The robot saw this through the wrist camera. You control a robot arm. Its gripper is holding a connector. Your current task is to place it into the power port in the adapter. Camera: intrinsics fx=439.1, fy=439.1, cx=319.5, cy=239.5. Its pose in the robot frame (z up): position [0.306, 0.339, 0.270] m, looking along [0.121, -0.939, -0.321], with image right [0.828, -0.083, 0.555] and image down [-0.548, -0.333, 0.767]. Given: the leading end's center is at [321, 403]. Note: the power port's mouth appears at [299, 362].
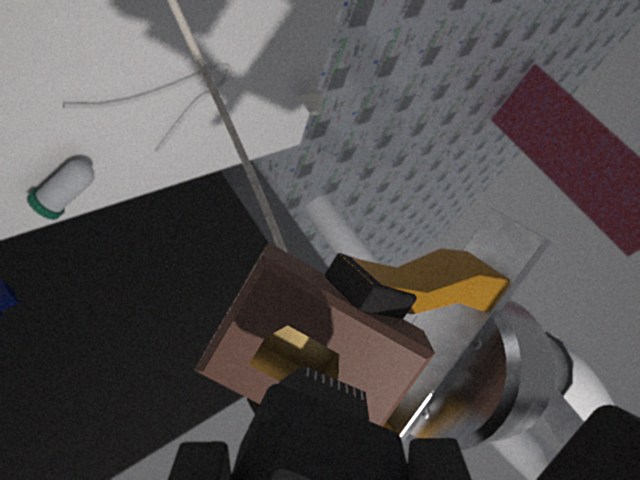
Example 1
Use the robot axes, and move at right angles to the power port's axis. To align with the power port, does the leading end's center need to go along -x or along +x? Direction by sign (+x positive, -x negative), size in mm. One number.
-4

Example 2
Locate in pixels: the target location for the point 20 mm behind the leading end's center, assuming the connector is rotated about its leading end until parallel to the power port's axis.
[321, 468]

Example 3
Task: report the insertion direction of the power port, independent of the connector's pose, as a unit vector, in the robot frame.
[0.25, -0.84, -0.49]

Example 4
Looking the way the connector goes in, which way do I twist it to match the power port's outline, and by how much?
Clockwise, 6°

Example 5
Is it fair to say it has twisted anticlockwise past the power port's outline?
Yes

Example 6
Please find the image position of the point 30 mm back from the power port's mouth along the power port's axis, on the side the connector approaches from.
[291, 439]

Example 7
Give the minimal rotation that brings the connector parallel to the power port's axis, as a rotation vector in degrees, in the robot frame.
[0, 1, -1]

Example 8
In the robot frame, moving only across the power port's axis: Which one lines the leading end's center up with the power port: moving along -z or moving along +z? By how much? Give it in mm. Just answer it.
-z, 4 mm

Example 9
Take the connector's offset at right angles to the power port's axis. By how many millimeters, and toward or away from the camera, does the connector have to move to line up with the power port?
1 mm toward the camera.

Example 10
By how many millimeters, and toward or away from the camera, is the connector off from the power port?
1 mm away from the camera.

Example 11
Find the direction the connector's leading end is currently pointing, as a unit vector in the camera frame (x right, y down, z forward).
[0.02, -0.24, 0.97]

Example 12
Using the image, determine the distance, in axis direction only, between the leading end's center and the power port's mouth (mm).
16 mm

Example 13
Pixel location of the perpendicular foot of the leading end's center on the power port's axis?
[295, 398]
